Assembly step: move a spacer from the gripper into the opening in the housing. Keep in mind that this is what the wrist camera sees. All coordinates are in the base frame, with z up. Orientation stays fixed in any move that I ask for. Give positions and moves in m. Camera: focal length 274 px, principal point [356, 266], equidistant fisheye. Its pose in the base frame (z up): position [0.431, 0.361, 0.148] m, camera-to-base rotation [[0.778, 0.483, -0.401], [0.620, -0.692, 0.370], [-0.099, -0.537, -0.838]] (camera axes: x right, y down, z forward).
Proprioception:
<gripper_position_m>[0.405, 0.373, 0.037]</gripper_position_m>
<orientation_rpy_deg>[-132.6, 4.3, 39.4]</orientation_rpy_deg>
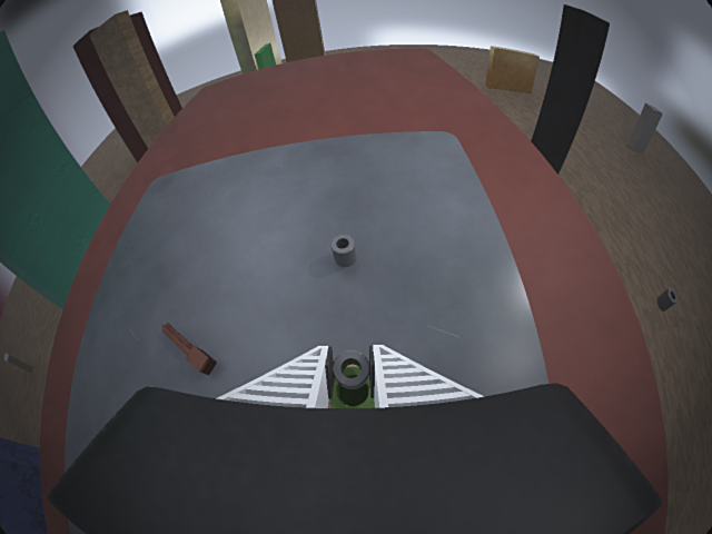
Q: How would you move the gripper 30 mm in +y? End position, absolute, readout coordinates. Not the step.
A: [0.405, 0.403, 0.037]
